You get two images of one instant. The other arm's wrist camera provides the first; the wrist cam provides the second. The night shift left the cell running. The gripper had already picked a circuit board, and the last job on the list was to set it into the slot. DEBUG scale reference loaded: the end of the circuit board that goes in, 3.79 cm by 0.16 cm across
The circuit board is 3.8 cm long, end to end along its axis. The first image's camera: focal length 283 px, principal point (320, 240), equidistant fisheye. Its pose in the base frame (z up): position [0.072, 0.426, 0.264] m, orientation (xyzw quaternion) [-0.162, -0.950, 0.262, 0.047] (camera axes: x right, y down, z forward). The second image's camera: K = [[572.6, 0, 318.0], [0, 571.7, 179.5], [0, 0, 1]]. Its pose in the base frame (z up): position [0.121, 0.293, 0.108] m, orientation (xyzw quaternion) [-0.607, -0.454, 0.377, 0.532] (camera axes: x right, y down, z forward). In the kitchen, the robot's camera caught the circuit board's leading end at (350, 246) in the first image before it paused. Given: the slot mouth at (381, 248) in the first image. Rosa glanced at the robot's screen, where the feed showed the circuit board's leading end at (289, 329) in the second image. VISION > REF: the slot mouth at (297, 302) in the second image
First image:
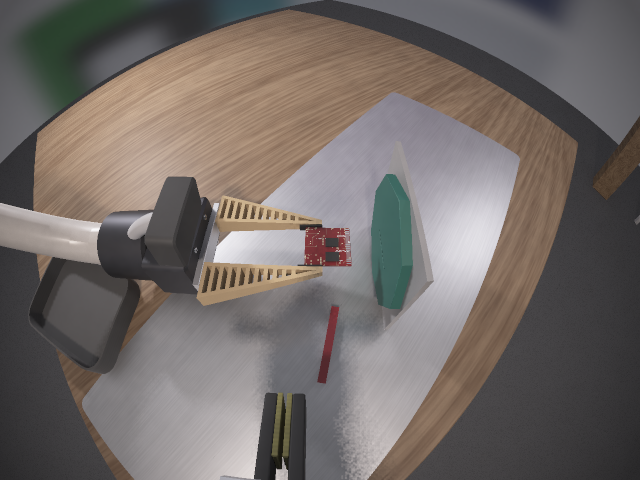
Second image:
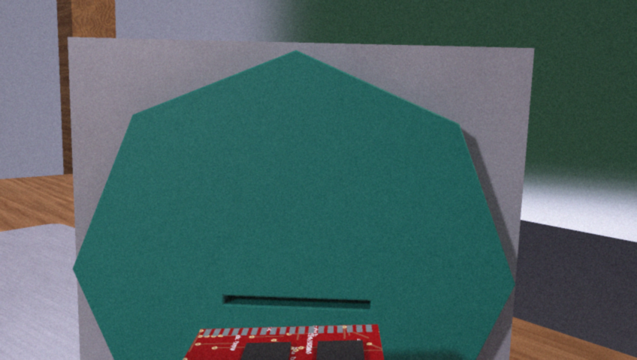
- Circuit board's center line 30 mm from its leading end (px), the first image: (314, 246)
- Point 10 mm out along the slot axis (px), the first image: (370, 248)
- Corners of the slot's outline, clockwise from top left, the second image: (223, 295), (370, 301), (370, 309), (223, 304)
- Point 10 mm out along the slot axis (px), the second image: (294, 317)
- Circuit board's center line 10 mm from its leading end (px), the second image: (284, 350)
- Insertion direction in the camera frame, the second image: [0.03, -0.15, 0.99]
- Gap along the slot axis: 28 mm
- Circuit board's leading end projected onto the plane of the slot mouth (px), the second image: (297, 286)
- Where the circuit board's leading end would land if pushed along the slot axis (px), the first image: (382, 246)
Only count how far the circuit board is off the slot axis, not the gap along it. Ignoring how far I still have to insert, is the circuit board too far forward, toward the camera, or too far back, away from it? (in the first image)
It's too far forward.
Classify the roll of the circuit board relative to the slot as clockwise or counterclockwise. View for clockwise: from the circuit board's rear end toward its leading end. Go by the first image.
Counterclockwise
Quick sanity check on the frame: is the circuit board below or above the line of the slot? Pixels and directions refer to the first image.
Above
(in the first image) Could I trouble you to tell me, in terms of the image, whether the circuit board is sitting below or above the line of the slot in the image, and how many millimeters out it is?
Above, 2 mm
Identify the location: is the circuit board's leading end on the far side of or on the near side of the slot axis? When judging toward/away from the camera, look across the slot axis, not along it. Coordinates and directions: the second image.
Near side
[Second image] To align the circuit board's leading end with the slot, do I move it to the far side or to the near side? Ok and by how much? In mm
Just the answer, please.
Far side, 4 mm
